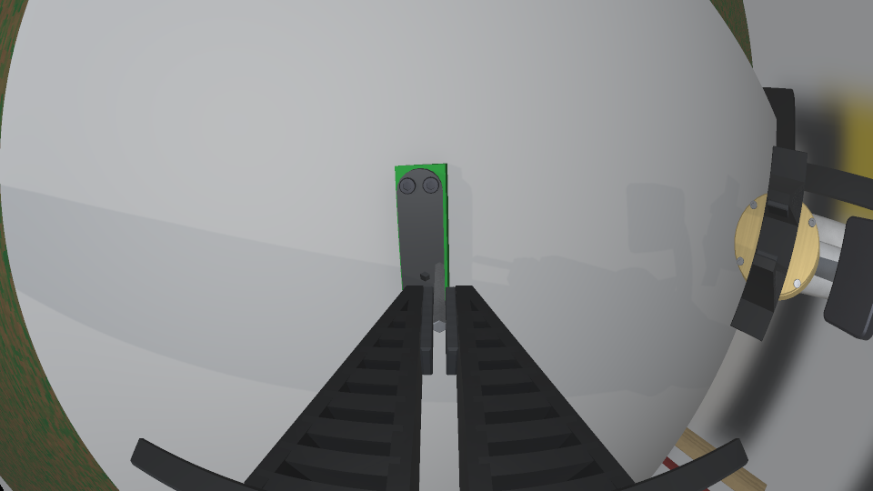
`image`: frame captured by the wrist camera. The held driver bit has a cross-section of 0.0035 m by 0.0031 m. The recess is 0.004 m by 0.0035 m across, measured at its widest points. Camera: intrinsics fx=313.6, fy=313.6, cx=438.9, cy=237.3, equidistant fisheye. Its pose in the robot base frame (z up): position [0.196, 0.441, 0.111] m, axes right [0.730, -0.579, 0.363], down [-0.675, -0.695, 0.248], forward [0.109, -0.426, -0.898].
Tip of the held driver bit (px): [439, 266]
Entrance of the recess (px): [425, 276]
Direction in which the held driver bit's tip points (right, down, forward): [0.00, -0.28, 0.96]
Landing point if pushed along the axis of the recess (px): [439, 262]
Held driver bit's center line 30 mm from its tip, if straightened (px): [439, 308]
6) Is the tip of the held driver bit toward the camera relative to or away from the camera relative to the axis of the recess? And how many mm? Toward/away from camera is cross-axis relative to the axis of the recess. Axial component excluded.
Toward, 6 mm
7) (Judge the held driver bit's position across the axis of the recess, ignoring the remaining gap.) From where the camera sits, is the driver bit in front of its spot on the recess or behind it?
in front
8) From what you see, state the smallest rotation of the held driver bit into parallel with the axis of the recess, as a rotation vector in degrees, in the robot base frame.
[0, 0, 0]
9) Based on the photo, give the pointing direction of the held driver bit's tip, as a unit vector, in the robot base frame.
[0.29, -0.22, -0.93]
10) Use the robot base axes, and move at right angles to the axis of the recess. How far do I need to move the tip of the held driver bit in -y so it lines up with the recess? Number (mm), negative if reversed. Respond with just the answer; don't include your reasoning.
1
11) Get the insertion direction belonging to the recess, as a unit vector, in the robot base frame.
[0.29, -0.22, -0.93]
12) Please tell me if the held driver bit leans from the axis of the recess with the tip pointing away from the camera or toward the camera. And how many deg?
0.0°
